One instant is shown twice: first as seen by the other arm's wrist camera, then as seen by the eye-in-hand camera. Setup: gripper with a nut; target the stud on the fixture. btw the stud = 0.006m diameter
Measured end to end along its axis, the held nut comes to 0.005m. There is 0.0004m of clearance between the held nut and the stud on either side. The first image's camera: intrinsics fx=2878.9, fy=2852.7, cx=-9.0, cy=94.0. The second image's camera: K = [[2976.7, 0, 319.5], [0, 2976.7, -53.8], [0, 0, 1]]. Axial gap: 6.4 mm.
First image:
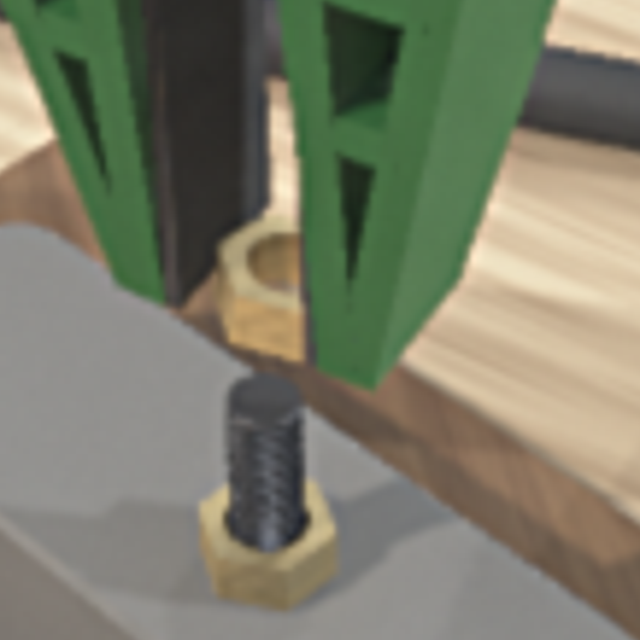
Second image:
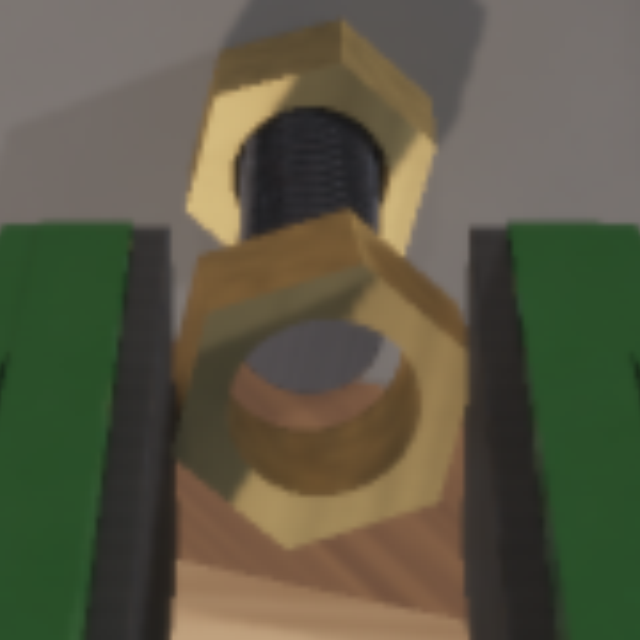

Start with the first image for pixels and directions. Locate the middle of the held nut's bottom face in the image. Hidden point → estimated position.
[283, 313]
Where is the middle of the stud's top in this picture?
[263, 398]
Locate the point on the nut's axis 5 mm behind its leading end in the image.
[291, 264]
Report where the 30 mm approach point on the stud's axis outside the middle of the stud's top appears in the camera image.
[255, 91]
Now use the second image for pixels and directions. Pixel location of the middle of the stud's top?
[309, 331]
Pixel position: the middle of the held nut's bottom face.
[309, 345]
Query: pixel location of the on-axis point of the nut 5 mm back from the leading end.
[324, 407]
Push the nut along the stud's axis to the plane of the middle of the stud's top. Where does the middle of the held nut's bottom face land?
[310, 261]
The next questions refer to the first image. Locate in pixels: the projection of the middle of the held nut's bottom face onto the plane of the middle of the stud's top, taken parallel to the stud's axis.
[285, 374]
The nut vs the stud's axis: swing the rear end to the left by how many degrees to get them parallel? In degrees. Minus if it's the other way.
6.9
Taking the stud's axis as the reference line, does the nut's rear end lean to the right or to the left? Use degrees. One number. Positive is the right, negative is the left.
6.9
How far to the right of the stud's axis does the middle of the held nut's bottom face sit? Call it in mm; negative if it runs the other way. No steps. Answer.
1.6
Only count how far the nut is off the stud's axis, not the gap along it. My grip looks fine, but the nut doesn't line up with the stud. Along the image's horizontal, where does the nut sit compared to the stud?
To the right of it.
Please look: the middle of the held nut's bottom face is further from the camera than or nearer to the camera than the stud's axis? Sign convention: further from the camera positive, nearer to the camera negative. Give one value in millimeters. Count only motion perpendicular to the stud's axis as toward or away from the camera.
2.5
